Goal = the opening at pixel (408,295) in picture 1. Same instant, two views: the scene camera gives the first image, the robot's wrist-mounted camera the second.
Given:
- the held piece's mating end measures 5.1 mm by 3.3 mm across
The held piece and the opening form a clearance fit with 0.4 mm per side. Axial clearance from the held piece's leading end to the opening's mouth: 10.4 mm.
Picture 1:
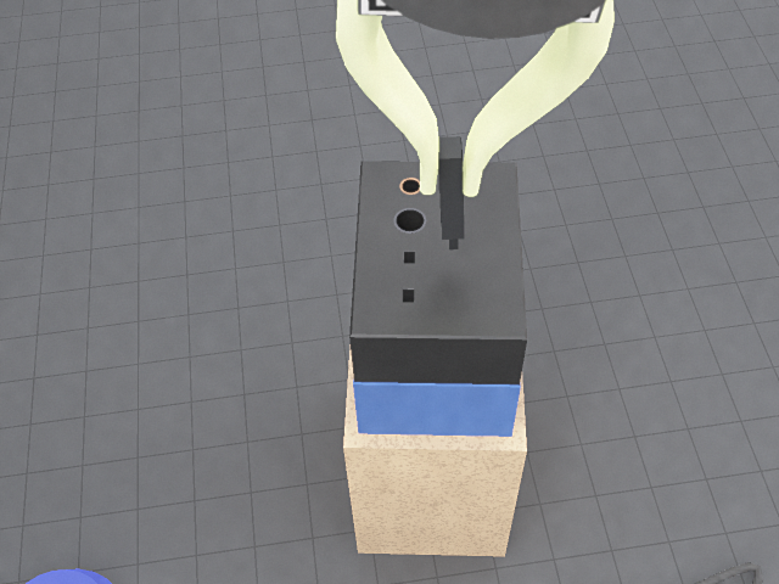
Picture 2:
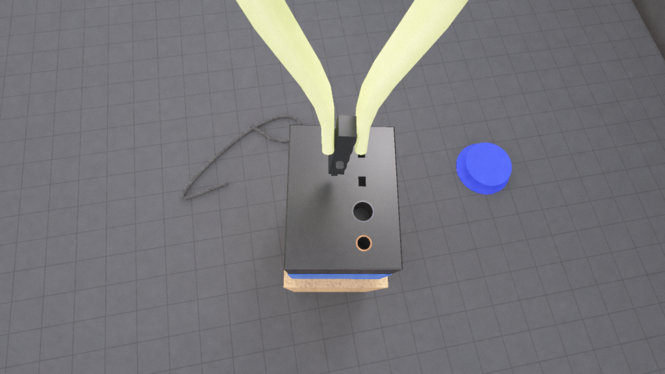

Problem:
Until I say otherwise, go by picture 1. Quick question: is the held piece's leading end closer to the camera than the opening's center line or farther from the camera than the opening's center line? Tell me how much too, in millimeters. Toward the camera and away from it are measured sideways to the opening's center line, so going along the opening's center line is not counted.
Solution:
Farther, 16 mm

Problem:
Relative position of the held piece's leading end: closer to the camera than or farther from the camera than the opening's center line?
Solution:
Farther

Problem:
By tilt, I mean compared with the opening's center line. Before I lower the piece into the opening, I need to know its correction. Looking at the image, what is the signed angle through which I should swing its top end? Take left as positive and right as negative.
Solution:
-3°

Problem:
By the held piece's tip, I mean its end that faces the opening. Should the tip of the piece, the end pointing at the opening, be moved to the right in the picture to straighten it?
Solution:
No

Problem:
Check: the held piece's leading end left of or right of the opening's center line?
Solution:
Right

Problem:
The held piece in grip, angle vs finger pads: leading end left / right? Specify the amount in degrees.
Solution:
Right, 6°

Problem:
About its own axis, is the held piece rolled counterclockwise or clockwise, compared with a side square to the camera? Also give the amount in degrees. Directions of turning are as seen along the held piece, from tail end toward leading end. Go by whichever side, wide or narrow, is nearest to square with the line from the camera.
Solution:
Clockwise, 2°
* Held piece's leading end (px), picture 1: (453, 244)
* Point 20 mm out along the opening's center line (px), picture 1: (407, 263)
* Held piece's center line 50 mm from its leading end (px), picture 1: (449, 152)
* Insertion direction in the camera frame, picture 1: [0.03, 0.58, 0.81]
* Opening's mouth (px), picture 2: (361, 152)
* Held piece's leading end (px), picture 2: (334, 171)
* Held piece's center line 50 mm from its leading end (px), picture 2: (346, 128)
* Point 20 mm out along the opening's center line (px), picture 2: (365, 138)
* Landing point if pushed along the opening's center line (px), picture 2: (333, 178)
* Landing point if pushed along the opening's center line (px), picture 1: (453, 261)

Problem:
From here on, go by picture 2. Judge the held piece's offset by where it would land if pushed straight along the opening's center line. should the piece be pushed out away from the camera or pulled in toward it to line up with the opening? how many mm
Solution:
pushed out away from the camera, 19 mm

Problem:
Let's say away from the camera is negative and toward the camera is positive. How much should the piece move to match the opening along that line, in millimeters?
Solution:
-19 mm
